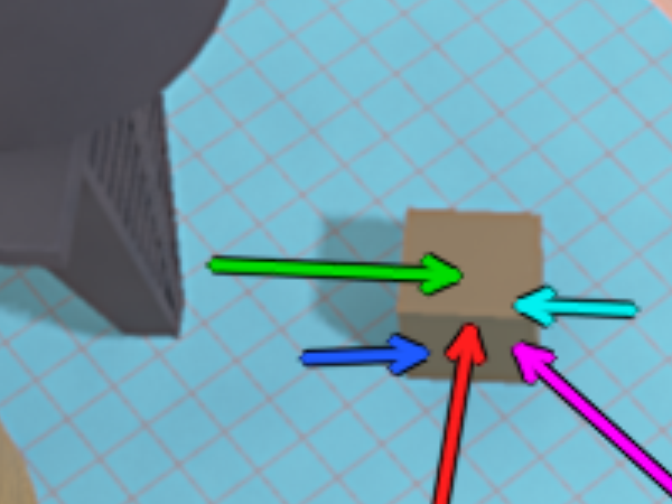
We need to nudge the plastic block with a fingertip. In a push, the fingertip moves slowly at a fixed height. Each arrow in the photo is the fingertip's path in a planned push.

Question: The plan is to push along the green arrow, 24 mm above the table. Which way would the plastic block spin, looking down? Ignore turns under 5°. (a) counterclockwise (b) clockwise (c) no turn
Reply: c
